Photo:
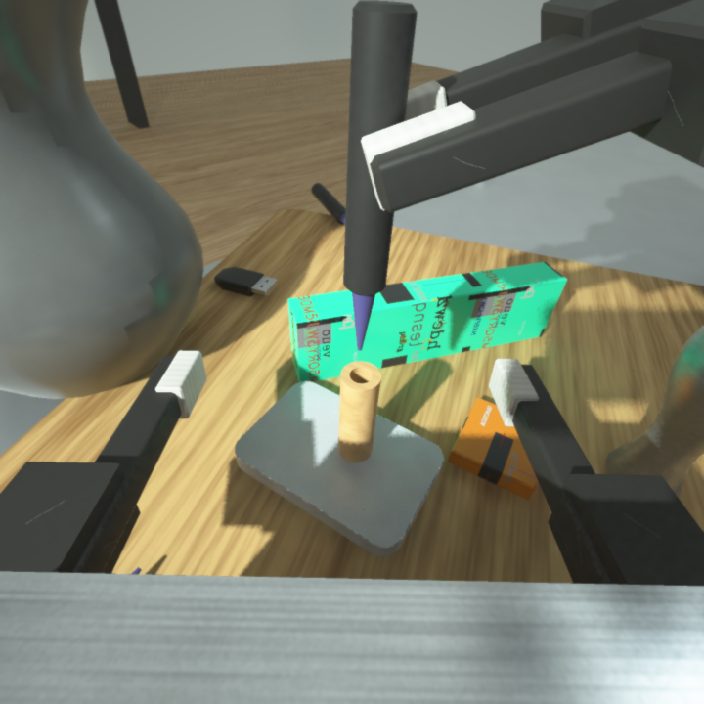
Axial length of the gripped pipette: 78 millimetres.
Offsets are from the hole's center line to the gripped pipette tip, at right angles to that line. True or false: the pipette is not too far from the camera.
True
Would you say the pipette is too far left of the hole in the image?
Yes
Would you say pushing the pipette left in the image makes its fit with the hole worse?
Yes
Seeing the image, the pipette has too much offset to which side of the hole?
The left
